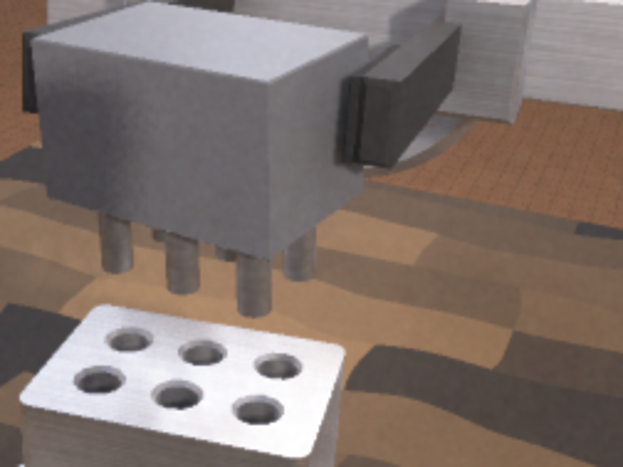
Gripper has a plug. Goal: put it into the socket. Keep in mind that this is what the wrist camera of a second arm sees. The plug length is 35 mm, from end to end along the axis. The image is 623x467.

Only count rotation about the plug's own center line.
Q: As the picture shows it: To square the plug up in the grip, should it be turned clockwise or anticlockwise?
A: anticlockwise
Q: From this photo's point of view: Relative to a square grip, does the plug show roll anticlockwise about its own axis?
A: no
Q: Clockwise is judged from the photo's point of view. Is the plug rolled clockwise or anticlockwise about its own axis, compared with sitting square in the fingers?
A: clockwise
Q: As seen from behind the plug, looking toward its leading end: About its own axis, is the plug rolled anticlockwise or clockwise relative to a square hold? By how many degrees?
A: 14° clockwise
